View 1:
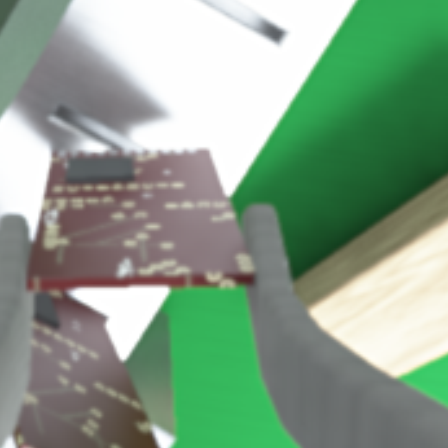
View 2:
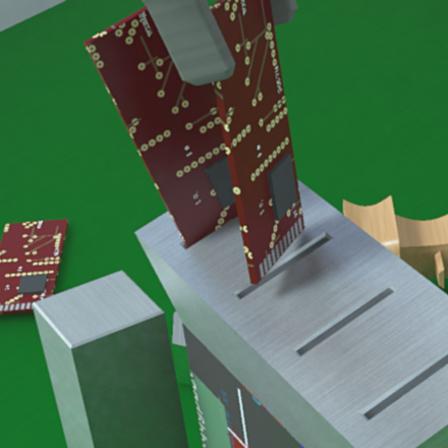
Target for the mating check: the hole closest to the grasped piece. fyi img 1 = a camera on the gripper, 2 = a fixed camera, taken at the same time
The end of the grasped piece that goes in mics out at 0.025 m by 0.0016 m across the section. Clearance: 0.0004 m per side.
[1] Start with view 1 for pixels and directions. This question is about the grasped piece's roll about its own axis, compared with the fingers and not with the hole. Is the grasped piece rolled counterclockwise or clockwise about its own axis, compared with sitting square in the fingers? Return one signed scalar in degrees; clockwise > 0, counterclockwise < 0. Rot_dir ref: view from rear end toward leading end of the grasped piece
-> 0.0

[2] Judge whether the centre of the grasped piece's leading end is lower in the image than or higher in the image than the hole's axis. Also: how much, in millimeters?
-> Higher, 0.1 mm

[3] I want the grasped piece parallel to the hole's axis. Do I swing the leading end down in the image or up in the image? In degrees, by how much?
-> Up, 5.8 degrees

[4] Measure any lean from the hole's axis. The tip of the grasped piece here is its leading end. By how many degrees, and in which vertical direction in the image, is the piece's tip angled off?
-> 5.8° down

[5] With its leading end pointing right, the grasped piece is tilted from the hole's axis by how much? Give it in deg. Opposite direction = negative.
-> 11.4

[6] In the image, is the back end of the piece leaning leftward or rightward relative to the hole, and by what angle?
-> Leftward, 11.4°

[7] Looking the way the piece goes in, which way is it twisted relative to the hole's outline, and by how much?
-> Counterclockwise, 33.7°

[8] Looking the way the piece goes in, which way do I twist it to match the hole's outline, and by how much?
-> Clockwise, 33.7°
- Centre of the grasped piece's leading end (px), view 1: (129, 153)
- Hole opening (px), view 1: (125, 147)
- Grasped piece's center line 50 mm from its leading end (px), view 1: (136, 244)
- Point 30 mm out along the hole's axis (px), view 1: (170, 215)
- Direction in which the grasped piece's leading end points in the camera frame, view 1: [0.11, -0.14, 0.98]
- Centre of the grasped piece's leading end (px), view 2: (278, 255)
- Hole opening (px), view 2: (282, 265)
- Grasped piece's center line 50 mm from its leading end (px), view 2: (245, 56)
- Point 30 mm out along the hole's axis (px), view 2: (238, 165)
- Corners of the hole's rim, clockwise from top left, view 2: (235, 293), (324, 234), (329, 238), (240, 297)
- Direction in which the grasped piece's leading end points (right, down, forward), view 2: [0.07, 0.79, 0.61]
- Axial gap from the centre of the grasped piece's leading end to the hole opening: 3.2 mm
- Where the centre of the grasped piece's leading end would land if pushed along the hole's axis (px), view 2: (283, 265)
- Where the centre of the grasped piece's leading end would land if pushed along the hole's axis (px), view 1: (125, 147)

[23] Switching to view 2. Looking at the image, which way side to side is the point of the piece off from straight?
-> Left

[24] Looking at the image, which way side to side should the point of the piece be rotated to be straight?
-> Right
